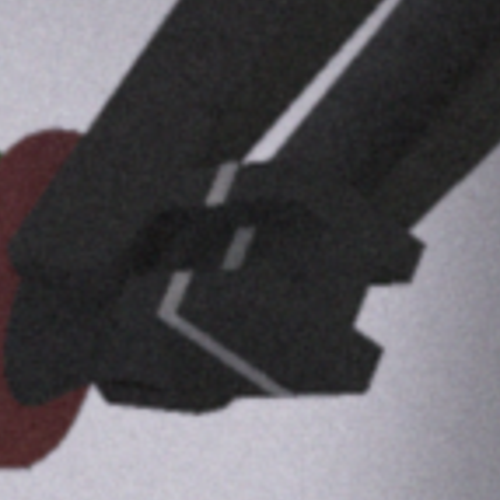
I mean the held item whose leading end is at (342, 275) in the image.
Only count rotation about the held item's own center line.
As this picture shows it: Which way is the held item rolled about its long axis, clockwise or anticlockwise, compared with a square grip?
Anticlockwise

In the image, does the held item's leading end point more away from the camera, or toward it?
Toward

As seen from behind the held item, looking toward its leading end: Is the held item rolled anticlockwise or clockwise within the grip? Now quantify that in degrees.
18° clockwise

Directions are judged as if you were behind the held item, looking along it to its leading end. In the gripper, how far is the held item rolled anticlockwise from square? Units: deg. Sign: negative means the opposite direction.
-18
